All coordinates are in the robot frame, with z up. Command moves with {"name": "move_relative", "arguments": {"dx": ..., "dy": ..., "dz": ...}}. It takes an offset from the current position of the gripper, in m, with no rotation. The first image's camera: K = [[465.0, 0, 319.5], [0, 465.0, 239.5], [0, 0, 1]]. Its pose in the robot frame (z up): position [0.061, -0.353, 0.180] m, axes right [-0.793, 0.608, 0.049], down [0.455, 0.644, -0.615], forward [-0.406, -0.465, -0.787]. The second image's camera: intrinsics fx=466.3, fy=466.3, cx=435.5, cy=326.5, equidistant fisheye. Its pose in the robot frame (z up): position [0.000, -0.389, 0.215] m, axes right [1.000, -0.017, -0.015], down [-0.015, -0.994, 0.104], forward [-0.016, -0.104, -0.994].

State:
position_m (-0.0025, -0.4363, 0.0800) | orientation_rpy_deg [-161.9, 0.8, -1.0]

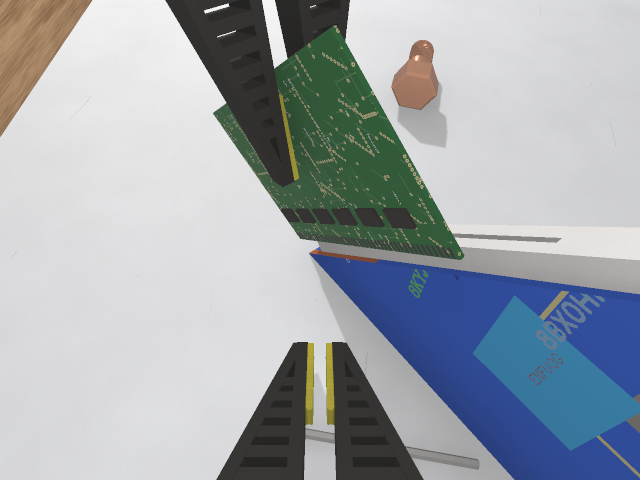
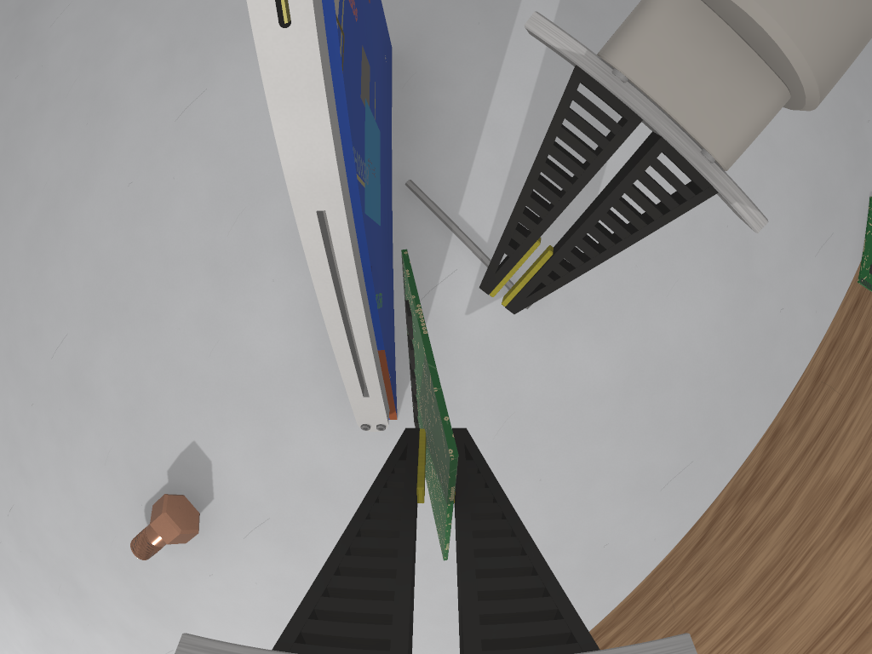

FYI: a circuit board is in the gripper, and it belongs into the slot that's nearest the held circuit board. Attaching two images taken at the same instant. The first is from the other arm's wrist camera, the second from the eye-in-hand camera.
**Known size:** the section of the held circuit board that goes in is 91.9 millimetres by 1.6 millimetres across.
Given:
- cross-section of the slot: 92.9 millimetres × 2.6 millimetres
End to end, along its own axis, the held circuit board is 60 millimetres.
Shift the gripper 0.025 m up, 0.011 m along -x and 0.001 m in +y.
{"name": "move_relative", "arguments": {"dx": -0.0110, "dy": 0.0010, "dz": 0.0250}}
